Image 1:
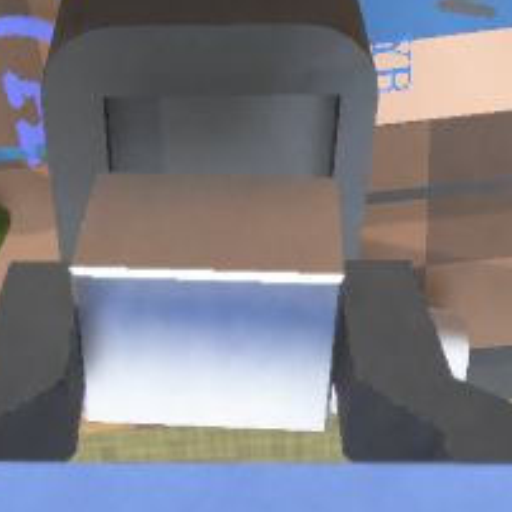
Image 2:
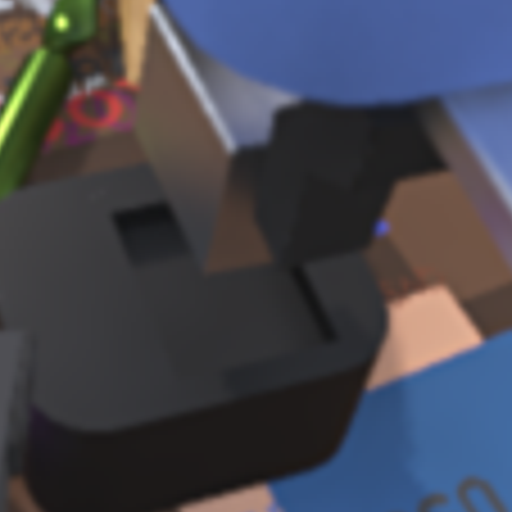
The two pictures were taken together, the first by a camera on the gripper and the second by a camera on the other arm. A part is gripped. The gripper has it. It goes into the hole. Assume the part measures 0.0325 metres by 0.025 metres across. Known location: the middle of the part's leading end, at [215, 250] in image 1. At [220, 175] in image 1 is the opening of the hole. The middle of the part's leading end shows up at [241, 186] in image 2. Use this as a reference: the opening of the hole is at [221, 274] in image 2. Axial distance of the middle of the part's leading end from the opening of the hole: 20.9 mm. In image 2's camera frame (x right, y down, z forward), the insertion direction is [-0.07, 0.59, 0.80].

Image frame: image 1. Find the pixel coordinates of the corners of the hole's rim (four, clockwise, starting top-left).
[102, 96], [341, 94], [326, 246], [114, 247]

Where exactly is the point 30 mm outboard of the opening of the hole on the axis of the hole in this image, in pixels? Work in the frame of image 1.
[222, 295]

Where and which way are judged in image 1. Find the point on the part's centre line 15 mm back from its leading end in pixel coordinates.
[209, 312]

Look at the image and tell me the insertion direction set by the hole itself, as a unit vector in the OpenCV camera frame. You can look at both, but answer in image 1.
[0.03, -0.70, 0.72]

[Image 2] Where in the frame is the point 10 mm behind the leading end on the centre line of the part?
[253, 138]

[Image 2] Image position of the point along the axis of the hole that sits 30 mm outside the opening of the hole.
[245, 151]

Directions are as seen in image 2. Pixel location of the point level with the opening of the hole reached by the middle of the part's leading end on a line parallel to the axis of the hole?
[225, 269]

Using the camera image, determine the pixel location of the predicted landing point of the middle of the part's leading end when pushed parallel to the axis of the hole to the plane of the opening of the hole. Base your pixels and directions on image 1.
[214, 170]

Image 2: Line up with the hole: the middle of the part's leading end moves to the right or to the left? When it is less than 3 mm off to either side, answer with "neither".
neither

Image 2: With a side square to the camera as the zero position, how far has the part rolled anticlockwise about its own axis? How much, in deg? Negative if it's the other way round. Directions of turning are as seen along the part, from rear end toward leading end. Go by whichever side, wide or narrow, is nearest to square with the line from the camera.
31

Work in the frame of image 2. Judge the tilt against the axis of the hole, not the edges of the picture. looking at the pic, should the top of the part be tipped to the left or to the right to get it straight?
left

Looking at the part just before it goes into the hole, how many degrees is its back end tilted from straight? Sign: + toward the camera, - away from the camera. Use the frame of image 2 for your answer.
-5°

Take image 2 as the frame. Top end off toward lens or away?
away

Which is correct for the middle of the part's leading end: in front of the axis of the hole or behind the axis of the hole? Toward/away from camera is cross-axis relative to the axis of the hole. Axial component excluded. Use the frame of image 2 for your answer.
Behind

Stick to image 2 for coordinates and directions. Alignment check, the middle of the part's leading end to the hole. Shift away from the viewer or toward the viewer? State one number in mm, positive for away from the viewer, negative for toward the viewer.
-1.3
